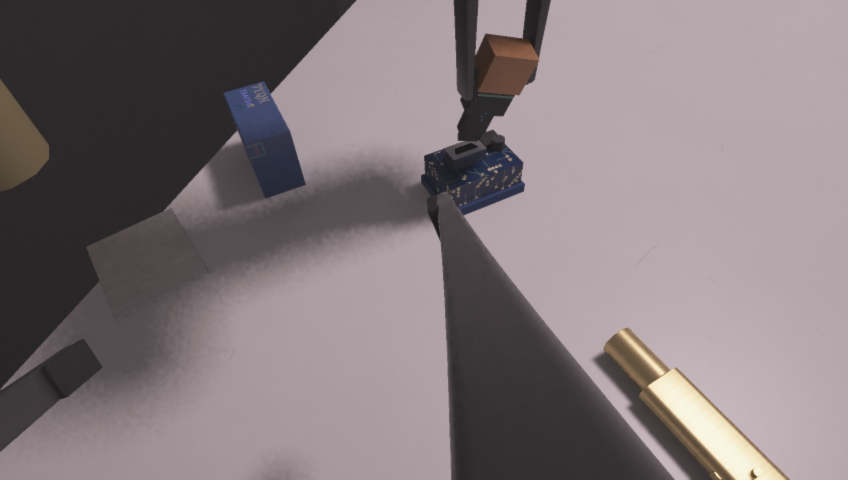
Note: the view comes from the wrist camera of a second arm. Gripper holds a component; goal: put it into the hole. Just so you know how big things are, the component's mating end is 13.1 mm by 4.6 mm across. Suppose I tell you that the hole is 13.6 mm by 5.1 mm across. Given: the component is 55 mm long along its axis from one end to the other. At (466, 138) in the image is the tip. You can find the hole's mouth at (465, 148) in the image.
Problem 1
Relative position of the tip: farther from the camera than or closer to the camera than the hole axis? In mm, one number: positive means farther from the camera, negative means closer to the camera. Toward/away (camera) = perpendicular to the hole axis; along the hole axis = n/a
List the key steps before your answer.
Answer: Tip at (466, 138), hole at (465, 148)
Gap along the axis ≈ 7.5 mm
Pushed straight in, it lands at (466, 150)
Its miss has a component of 1.9 px closer to the camera
Scale that way ≈ 1.21 px/mm
Offset = 1.9 / 1.21 = 1.6 mm
Answer: -1.6
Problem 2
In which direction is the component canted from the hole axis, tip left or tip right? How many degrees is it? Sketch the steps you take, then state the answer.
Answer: Tip at (466, 138)
50 mm back along its center line: (507, 57)
If it were straight, that would be at (469, 47)
The difference has a component of 38.3 px right
At about 2.29 px/mm, that's 38.3 / 2.29 = 16.7 mm
Its back end leans asin(16.7 / 50) = 20° that way, so its tip points left
Answer: left, 20 degrees
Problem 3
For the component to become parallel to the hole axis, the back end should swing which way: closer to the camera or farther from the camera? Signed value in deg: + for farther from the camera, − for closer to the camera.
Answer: +4
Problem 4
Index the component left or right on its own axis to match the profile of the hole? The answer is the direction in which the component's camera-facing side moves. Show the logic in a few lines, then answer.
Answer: Across its tip, its midline runs from (457, 138) to (475, 139)
Matched to the hole, that would run from (457, 139) to (474, 137)
So it's rolled about 11° left
Answer: right
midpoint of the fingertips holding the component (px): (496, 88)
